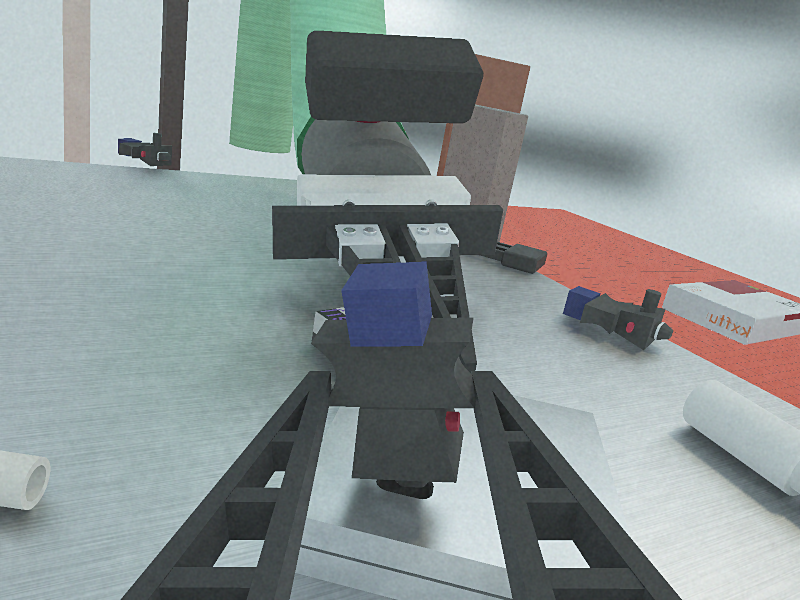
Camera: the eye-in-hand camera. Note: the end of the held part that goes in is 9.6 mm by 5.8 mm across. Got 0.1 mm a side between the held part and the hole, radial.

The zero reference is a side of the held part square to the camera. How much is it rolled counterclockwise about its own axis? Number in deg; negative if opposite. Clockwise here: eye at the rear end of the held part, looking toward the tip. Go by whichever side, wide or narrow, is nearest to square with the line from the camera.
-15

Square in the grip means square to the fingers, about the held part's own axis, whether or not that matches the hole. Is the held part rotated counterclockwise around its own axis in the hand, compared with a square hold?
No

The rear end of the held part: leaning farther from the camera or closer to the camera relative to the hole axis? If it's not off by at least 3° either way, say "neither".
Closer

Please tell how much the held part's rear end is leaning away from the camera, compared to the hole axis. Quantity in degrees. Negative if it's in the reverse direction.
-7

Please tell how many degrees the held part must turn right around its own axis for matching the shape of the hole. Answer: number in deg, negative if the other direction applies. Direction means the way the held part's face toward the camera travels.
+2

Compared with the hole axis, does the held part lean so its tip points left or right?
Right

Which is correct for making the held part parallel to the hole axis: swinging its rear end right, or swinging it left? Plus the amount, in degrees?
Right, 15°

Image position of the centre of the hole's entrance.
[405, 483]

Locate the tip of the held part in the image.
[413, 481]

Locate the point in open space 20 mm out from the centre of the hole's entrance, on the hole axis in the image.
[424, 388]

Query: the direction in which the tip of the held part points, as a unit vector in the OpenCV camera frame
[0.12, 0.91, 0.40]

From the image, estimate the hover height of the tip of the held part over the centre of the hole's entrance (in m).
0.0009 m

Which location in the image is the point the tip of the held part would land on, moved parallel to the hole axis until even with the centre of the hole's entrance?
[412, 485]

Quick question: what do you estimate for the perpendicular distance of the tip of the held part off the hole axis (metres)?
0.0014 m
